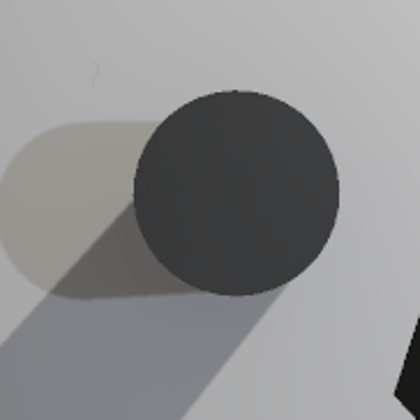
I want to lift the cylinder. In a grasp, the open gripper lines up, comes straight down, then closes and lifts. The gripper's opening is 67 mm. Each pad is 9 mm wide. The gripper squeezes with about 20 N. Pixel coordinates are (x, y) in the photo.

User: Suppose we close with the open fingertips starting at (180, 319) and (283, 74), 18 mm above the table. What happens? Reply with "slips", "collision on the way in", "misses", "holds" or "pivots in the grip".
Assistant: holds
